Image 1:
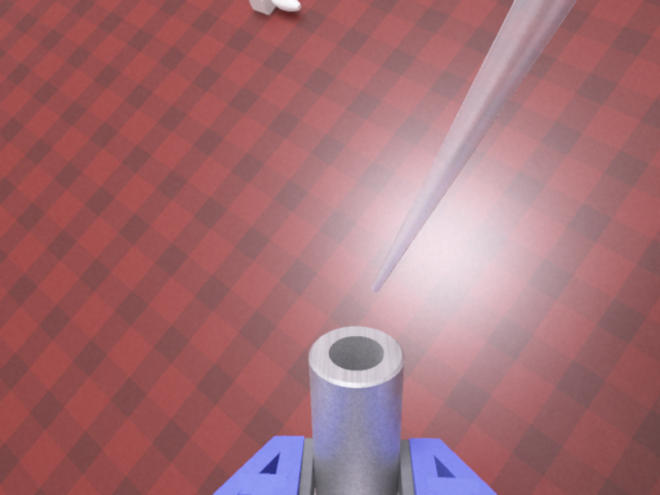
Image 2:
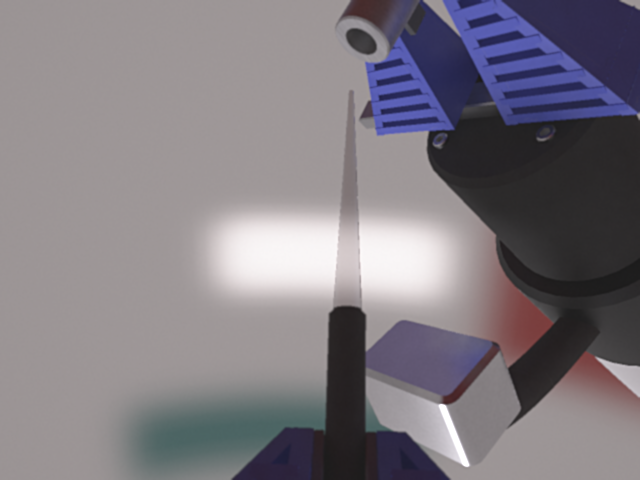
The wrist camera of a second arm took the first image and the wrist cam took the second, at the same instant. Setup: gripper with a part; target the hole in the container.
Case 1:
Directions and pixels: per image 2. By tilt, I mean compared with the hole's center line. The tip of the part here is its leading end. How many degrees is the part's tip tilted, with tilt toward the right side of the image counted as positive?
-23°

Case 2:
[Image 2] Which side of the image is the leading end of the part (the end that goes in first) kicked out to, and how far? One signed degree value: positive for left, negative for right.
23°

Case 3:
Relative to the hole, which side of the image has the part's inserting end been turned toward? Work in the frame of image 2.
Left

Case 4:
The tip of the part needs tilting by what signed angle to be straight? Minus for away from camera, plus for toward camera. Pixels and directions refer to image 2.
+11°

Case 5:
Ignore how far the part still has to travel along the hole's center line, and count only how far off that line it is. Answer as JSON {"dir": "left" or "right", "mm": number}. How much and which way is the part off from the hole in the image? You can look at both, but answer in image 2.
{"dir": "right", "mm": 4}

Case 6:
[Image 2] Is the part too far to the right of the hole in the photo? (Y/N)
Y
